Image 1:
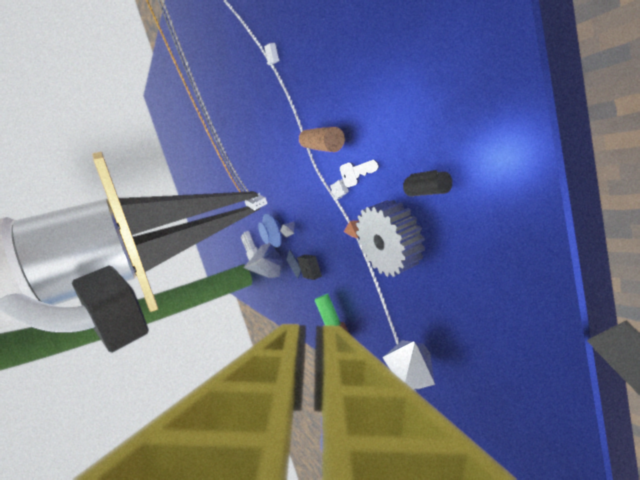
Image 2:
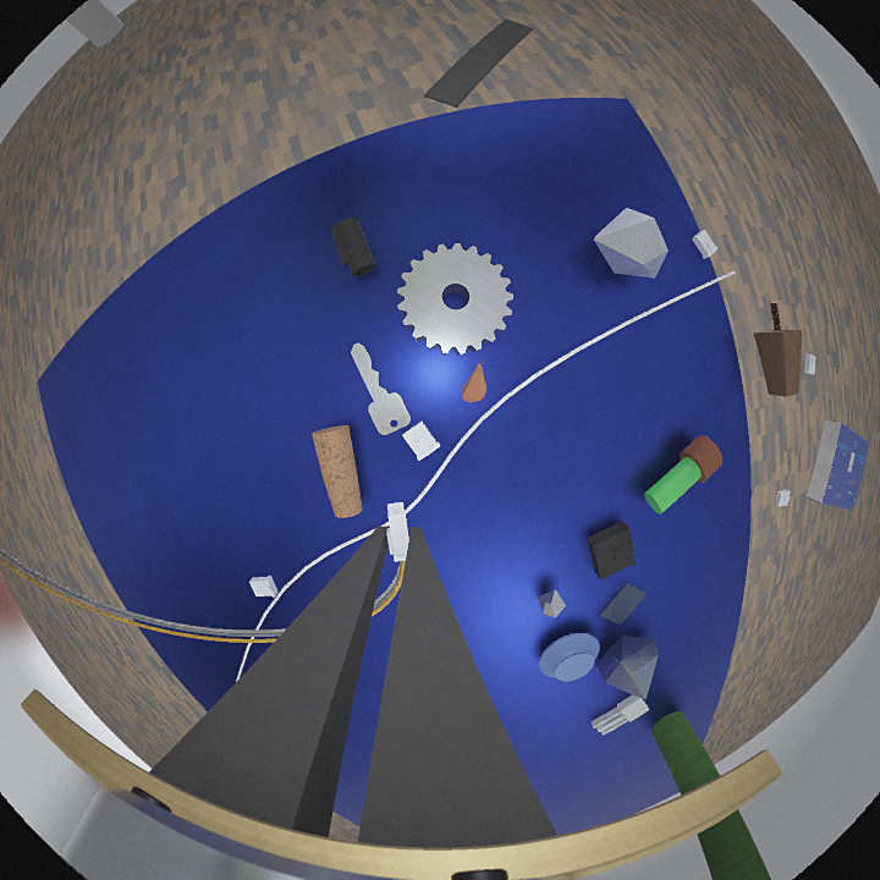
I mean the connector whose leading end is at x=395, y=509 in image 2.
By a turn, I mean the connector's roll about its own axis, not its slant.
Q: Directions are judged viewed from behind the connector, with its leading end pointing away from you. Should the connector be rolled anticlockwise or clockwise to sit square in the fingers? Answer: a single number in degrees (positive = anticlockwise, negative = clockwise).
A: +9
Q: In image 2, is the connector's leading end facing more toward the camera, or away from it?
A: toward
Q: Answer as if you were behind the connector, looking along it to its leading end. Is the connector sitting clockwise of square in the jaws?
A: yes
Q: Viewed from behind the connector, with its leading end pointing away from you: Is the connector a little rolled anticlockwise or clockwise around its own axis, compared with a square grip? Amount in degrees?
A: clockwise, 9°
